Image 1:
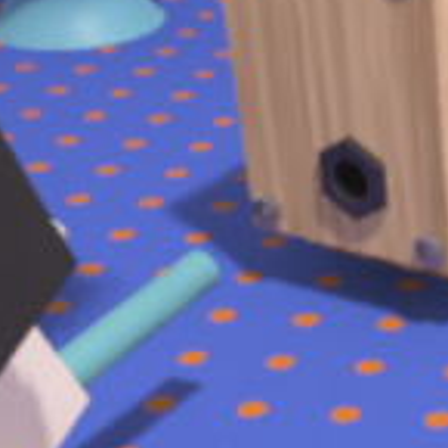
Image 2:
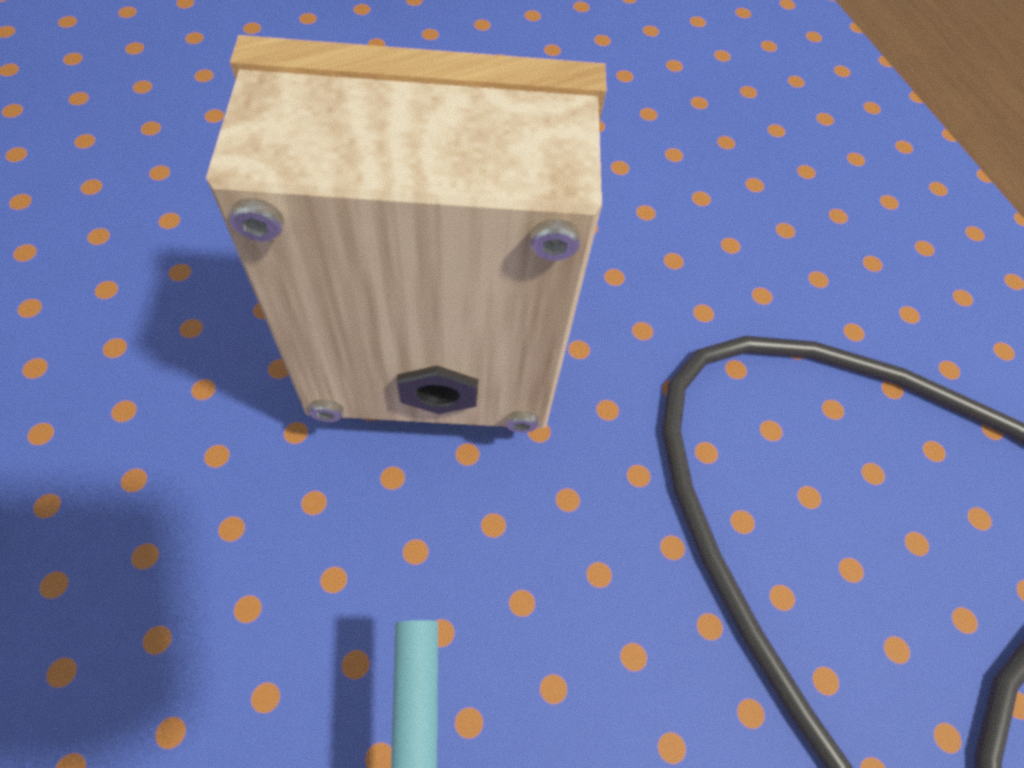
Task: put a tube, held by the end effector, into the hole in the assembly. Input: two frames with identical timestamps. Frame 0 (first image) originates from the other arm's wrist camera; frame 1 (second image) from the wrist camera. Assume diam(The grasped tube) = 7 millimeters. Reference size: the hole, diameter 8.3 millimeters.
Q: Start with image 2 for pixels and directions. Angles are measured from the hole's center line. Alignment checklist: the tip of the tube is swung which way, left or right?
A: left

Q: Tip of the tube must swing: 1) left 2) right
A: 2

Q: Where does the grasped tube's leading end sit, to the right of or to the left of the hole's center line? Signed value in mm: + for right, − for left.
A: 0

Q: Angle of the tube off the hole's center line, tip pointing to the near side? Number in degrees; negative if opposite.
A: 4.0

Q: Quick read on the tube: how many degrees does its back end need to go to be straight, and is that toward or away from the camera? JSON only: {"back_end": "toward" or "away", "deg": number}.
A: {"back_end": "toward", "deg": 4.0}
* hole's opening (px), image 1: x=349, y=181
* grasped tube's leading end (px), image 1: x=203, y=268
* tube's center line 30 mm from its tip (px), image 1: x=88, y=357
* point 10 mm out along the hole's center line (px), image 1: x=317, y=199
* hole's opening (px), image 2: x=437, y=395
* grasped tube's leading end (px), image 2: x=416, y=622
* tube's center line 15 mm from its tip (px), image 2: x=414, y=722
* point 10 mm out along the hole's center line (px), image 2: x=433, y=443
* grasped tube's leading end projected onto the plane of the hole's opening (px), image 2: x=437, y=397
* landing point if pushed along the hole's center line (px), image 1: x=349, y=184

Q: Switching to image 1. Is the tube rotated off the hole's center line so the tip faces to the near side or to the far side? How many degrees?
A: far side, 1.0°
